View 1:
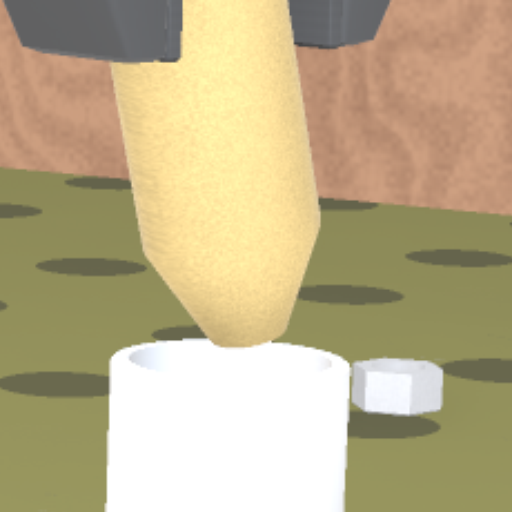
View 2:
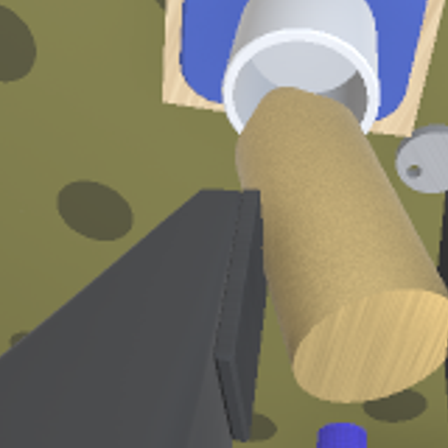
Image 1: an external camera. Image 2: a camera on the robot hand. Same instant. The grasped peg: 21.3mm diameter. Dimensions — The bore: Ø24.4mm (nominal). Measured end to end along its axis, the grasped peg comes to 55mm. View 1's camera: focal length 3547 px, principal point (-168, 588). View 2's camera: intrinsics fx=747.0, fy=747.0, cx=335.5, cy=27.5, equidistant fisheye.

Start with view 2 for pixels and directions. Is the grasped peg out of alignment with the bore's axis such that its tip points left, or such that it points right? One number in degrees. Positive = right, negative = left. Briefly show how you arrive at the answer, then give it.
Tip at (283, 108)
50 mm back along its center line: (366, 319)
If it were straight, that would be at (252, 332)
The difference has a component of 112.2 px right
At about 8.05 px/mm, that's 112.2 / 8.05 = 13.9 mm
Its tail end leans asin(13.9 / 50) = 16° that way, so its tip points left
=> -16

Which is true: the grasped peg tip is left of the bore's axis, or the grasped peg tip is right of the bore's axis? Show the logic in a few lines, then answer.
Tip at (283, 108), bore at (300, 100)
Gap along the axis ≈ 3.1 mm
Pushed straight in, it lands at (284, 99)
Its miss has a component of 15.2 px left
Scale that way ≈ 5.56 px/mm
Offset = 15.2 / 5.56 = 2.7 mm
=> Left

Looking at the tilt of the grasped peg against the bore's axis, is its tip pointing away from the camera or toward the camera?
Away
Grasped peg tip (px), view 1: (248, 332)
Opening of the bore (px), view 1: (230, 360)
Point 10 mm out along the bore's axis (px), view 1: (233, 277)
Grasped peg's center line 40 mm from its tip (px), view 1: (195, 15)
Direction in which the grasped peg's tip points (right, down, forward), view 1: [0.20, 0.88, 0.42]
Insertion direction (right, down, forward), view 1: [-0.01, 0.97, 0.25]
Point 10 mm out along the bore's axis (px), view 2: (296, 132)
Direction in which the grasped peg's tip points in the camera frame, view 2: [-0.26, -0.44, 0.86]
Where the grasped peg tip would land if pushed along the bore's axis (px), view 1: (247, 357)

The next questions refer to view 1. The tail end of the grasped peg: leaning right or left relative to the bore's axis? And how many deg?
Left, 11°
